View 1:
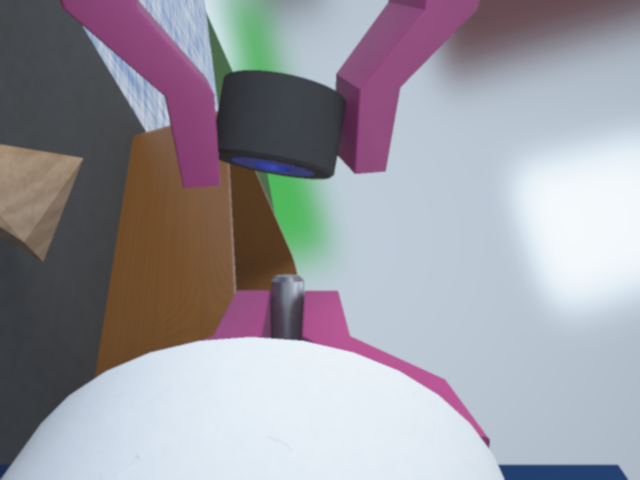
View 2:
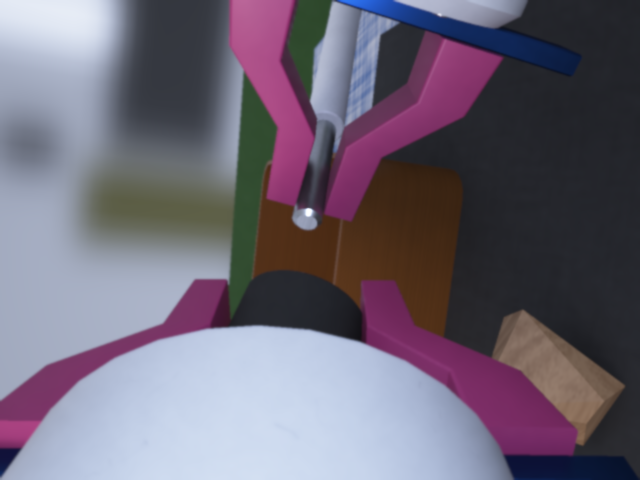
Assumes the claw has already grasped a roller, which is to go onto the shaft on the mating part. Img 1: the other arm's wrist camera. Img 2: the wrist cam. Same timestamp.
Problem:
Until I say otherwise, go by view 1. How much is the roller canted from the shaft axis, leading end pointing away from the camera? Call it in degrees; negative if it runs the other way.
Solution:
-1.2

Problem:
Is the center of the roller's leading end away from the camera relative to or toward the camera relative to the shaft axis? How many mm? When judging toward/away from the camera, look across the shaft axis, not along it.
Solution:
2 mm away

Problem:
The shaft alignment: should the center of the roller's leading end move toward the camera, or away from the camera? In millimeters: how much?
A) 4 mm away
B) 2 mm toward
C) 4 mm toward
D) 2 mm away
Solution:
B

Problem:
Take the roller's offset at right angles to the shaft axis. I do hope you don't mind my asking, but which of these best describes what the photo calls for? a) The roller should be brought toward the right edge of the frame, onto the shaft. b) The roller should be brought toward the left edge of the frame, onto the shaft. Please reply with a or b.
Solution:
a

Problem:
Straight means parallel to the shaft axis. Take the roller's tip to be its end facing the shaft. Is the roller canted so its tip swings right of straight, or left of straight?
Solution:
Left

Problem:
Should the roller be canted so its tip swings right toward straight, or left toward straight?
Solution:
Right
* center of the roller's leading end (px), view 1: (272, 167)
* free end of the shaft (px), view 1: (287, 275)
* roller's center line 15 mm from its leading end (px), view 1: (281, 113)
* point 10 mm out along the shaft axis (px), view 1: (287, 238)
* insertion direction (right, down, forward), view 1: [0.00, 1.00, 0.02]
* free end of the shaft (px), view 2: (306, 222)
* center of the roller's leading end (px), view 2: (305, 309)
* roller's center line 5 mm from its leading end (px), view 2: (299, 323)
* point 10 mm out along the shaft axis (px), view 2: (302, 247)
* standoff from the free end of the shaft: 29 mm
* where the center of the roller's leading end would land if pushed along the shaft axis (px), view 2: (318, 229)
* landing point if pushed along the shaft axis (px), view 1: (272, 275)
